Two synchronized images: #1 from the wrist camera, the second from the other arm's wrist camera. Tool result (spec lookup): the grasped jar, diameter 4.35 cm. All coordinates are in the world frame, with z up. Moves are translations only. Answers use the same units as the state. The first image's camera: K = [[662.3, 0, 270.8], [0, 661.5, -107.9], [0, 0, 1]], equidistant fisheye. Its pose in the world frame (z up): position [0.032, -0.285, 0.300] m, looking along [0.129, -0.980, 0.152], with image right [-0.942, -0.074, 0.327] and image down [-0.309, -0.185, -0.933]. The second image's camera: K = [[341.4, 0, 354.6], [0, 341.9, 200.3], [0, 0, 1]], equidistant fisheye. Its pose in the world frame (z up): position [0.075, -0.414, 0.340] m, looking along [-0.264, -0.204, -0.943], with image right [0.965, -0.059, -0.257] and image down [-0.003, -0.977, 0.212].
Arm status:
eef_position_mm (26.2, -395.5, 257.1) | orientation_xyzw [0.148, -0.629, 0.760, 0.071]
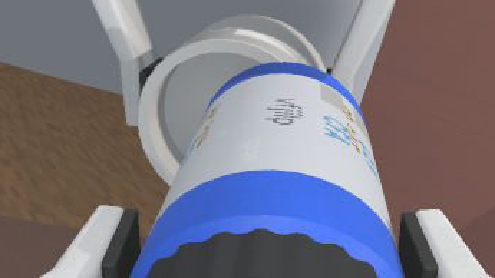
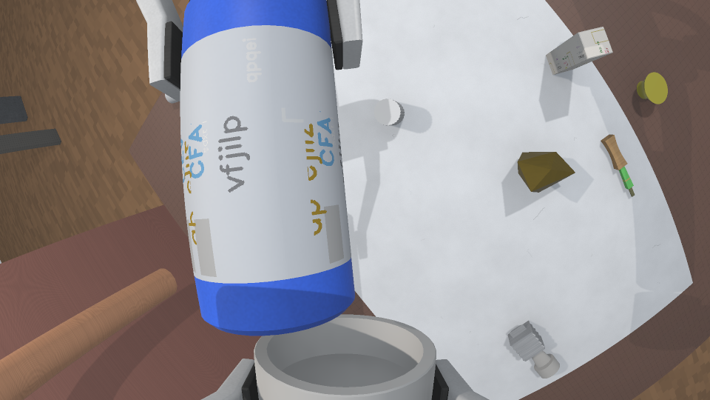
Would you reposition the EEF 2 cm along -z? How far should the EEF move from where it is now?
(0.0, 0.0, -20.0)

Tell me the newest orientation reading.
[0.148, -0.629, 0.760, 0.071]

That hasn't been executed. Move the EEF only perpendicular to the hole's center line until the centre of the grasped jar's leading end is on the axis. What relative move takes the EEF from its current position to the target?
(16.9, -2.0, -8.5)
